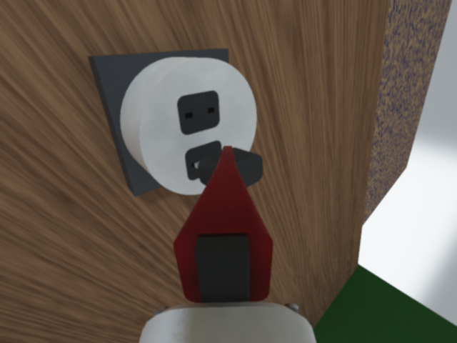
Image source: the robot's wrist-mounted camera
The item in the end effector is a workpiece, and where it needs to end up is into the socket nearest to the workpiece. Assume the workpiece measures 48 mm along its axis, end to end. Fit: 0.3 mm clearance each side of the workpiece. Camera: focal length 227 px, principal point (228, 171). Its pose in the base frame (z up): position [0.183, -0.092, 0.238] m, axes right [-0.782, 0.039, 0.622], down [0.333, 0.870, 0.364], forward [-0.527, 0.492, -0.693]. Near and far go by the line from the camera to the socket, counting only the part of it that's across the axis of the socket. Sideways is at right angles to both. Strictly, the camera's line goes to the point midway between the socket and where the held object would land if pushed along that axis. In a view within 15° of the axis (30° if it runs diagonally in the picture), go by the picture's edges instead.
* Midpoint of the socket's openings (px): (205, 160)
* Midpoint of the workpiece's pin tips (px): (208, 160)
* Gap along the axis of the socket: 9.7 mm
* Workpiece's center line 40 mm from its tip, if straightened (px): (237, 177)
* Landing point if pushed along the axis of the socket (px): (202, 156)
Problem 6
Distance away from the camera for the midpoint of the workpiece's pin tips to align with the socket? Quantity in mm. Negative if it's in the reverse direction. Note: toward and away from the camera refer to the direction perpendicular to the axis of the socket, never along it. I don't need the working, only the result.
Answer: 5.2
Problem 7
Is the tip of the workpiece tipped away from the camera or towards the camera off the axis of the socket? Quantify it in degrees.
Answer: Away, 4°
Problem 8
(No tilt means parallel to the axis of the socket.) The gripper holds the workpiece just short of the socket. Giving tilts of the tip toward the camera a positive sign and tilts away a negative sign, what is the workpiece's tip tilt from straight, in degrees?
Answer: -4°
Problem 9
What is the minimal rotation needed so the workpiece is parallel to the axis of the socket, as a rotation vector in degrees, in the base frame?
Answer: [-6, 0, 0]
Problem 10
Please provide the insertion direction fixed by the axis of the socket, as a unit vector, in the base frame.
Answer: [0.00, 0.00, -1.00]
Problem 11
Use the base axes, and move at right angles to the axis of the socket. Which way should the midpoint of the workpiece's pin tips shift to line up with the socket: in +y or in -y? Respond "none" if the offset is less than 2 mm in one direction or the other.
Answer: +y
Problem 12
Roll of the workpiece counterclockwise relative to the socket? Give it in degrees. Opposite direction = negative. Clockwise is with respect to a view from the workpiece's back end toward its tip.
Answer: 0
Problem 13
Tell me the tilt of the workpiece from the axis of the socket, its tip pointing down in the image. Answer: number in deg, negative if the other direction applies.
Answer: 4
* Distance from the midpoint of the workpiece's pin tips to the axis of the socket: 5.5 mm
